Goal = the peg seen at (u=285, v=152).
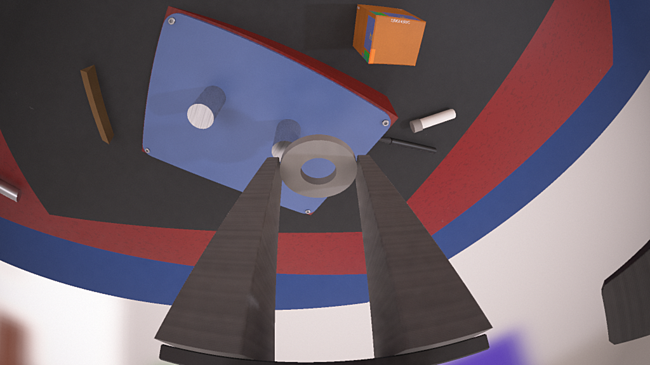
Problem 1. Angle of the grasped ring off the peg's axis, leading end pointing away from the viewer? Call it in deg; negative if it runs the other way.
0

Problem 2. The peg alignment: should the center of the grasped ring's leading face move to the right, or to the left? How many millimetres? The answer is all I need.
Left, 19 mm

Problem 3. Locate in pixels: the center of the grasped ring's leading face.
(318, 165)

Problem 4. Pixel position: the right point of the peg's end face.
(299, 152)

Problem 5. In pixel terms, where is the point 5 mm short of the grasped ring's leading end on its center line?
(318, 171)

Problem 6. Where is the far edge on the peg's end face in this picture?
(285, 162)

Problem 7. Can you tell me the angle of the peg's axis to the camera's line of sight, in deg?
38 degrees

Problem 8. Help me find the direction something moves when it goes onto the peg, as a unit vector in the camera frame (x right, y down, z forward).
[-0.04, -0.71, 0.71]

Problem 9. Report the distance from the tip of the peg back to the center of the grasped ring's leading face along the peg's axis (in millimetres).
11 mm
